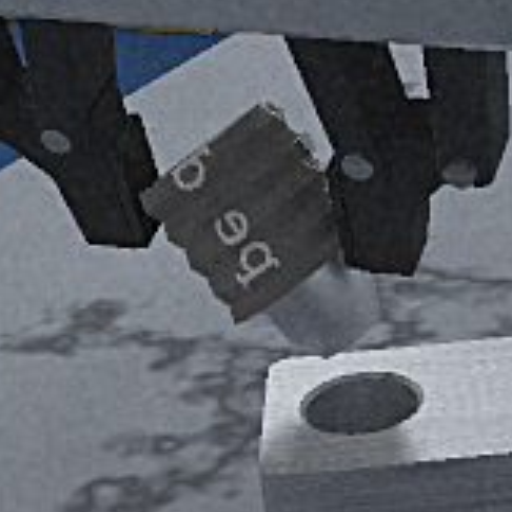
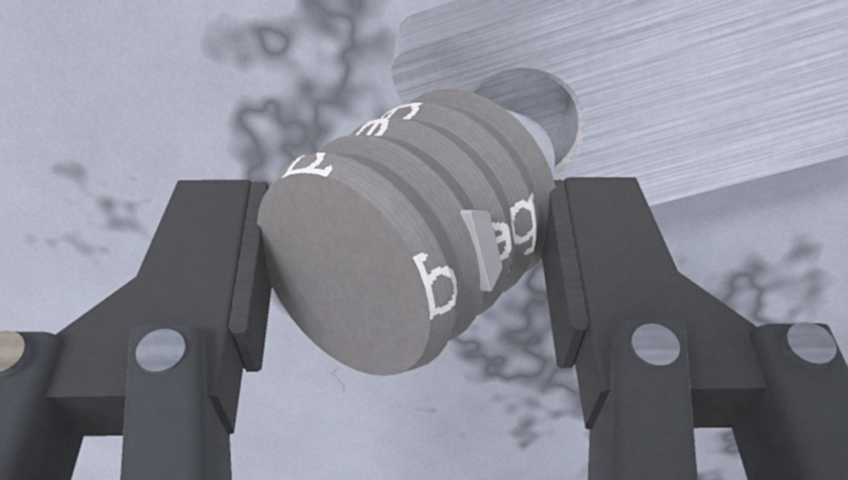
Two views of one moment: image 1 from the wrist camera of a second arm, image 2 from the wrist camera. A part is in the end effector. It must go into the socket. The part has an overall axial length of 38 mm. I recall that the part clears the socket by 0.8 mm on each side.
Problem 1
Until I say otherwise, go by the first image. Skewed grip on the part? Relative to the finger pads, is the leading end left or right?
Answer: right
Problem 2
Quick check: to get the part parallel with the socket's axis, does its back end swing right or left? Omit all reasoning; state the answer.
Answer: right
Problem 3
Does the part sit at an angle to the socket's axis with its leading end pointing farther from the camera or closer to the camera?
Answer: closer
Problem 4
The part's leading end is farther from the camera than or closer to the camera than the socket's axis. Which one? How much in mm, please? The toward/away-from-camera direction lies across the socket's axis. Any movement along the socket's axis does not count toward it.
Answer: farther, 2.2 mm
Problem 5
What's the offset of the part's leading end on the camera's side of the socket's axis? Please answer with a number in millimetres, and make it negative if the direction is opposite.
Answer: -2.2
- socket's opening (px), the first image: (361, 402)
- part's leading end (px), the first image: (352, 336)
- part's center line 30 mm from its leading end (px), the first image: (234, 186)
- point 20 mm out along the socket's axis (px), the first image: (348, 289)
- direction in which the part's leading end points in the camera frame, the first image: [0.59, 0.79, 0.18]
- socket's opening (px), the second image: (518, 130)
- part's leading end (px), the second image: (518, 152)
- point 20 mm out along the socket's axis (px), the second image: (530, 198)
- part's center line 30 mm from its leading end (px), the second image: (384, 246)
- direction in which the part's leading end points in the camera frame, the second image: [0.59, -0.43, 0.68]
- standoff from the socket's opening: 10.8 mm
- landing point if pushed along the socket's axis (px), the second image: (512, 118)
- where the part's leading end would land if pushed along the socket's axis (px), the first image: (359, 395)
